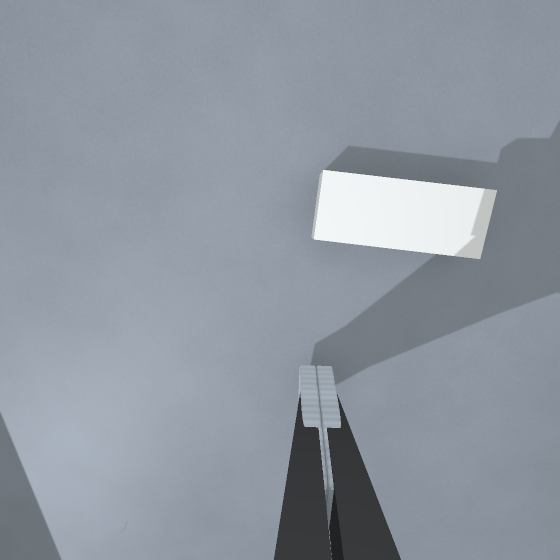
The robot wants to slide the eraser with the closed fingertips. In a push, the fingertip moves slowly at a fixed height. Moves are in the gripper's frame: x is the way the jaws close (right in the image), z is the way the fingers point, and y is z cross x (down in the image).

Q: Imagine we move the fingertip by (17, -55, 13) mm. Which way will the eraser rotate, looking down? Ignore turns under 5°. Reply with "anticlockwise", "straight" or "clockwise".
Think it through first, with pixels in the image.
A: The push goes from (314, 381) to (371, 222).
In the image, it goes mostly up.
The center of mass is at (397, 215).
The push's line passes left of the center of mass.
Pushing up, left of the center of mass, turns it clockwise.
Answer: clockwise
